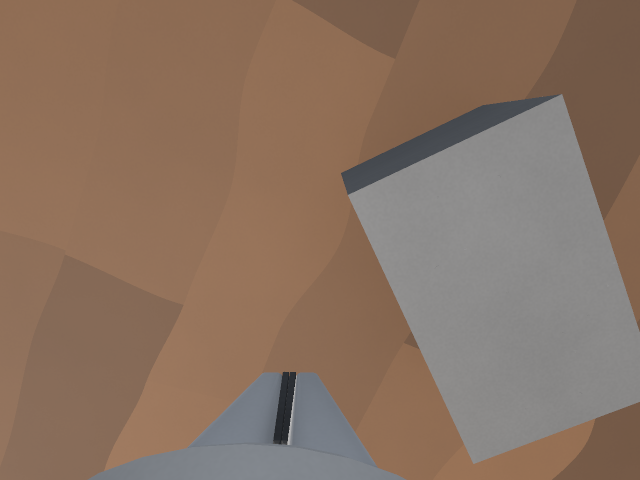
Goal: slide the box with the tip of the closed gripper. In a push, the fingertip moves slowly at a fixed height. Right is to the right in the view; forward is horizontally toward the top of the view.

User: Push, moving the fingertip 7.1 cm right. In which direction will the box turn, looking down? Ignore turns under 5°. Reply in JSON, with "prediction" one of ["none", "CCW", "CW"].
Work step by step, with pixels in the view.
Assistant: The push goes from (289, 383) to (551, 385).
In the view, it goes mostly right.
The center of mass is at (478, 268). Projected to the push's height, it's at (499, 288).
The push's line passes below the center of mass.
Pushing right, below the center of mass, turns it counterclockwise.
Answer: {"prediction": "CCW"}
